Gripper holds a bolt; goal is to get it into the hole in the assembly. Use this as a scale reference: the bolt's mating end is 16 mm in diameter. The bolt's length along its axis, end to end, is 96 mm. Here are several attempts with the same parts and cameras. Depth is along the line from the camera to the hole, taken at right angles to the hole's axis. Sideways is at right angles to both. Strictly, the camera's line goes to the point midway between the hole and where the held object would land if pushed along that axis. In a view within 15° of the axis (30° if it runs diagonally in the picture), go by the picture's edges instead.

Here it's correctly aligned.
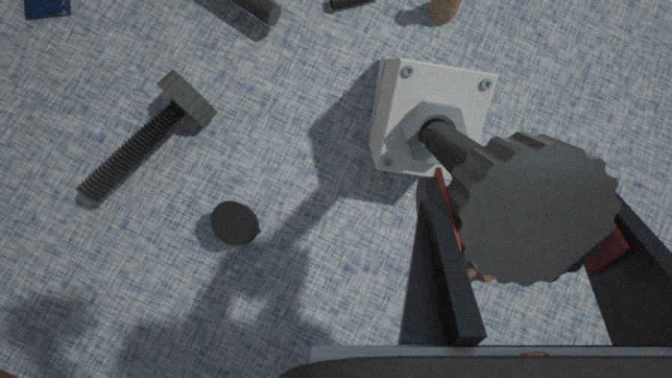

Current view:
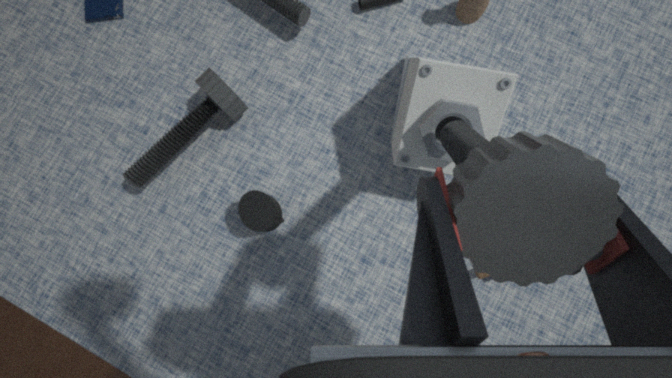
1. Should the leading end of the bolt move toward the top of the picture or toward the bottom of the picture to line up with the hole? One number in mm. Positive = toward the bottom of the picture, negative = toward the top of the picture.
0.5
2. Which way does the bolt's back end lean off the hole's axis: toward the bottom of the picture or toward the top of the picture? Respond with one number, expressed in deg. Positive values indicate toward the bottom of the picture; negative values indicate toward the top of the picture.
0
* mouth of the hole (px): (452, 133)

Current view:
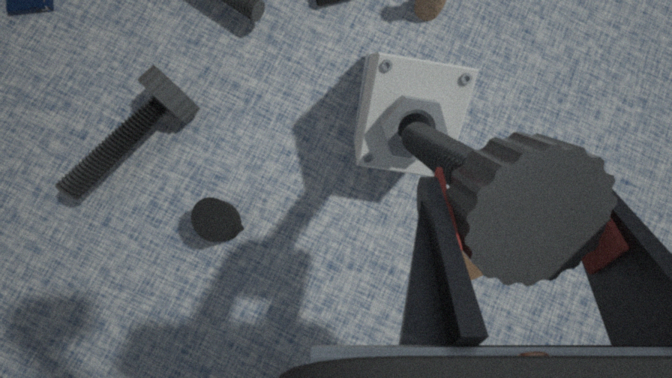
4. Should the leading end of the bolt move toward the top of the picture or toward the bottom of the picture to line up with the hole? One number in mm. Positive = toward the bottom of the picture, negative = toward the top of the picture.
-2.8
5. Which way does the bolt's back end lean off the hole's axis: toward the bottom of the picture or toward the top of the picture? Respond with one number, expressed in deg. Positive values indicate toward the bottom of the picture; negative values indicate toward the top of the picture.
0
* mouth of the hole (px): (415, 130)

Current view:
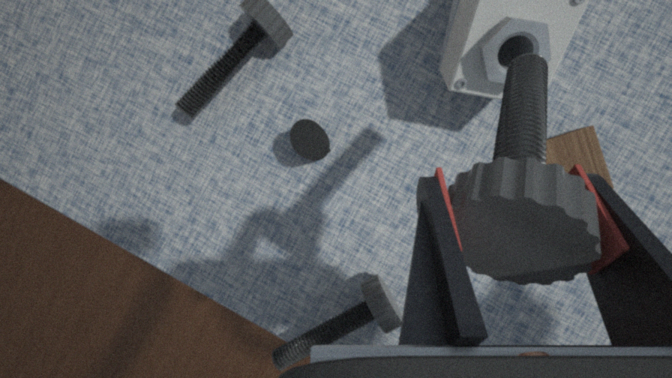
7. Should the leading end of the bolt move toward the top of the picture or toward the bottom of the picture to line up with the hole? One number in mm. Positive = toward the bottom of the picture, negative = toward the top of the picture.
-1.3
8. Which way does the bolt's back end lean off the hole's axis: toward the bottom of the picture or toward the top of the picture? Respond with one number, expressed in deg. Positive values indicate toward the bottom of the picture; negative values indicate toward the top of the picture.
17
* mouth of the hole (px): (516, 53)

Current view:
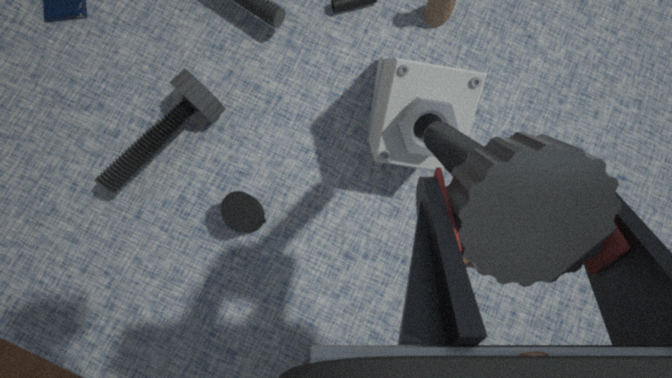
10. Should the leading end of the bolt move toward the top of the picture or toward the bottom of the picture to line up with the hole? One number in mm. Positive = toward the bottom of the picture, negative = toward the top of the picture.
0.2
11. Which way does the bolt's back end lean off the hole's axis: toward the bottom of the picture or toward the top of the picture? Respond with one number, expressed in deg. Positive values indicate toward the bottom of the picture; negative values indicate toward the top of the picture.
0
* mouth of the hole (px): (429, 129)

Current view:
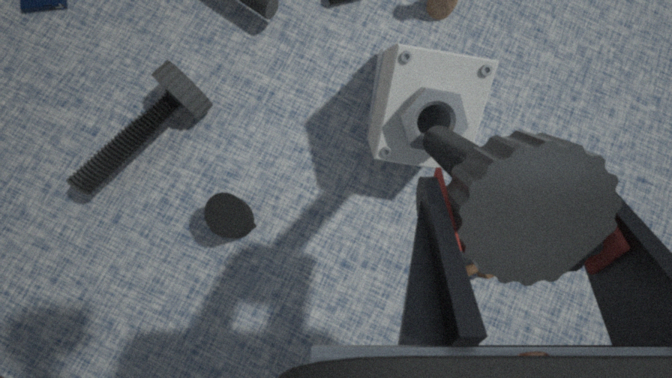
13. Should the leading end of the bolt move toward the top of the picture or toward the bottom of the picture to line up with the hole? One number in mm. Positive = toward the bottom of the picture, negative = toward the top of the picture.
-9.1
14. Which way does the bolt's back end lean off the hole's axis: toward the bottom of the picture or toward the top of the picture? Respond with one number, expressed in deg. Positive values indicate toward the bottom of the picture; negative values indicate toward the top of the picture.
0
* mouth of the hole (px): (434, 122)

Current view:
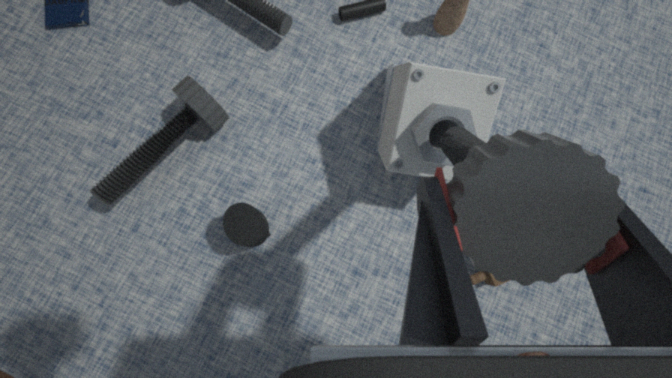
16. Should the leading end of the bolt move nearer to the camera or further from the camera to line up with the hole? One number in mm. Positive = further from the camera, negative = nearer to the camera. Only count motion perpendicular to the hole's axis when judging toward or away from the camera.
-3.1
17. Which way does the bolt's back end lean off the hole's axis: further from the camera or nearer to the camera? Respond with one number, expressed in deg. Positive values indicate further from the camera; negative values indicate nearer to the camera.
-5
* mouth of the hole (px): (445, 136)

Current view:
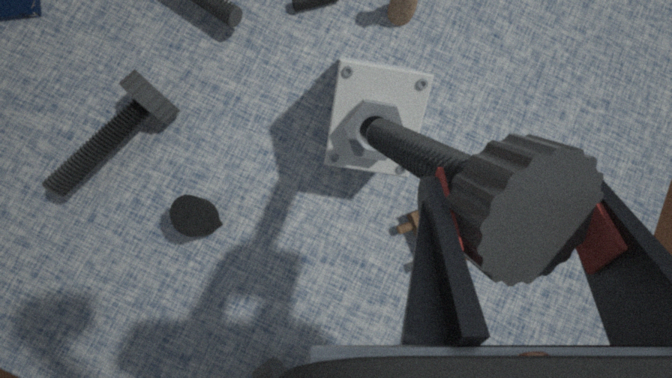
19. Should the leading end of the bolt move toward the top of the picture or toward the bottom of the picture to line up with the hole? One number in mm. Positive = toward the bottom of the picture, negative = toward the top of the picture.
2.9
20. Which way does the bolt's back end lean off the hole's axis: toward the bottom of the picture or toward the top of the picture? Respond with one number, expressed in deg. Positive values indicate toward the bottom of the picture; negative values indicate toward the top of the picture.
1
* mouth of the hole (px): (375, 132)
